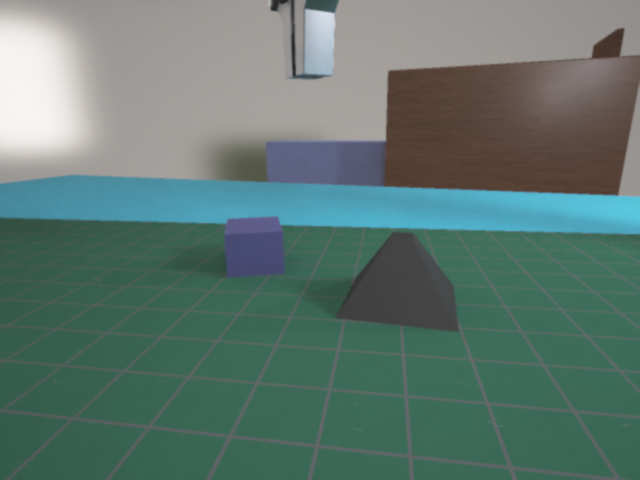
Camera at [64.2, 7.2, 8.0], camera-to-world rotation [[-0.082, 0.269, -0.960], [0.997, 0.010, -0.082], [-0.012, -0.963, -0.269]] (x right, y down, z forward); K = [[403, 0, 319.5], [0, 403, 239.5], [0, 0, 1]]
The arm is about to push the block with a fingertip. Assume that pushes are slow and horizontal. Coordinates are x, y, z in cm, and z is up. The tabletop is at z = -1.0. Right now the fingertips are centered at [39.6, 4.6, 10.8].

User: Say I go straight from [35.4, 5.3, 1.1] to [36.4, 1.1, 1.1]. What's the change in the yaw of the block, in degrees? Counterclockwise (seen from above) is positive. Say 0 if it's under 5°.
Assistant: 25
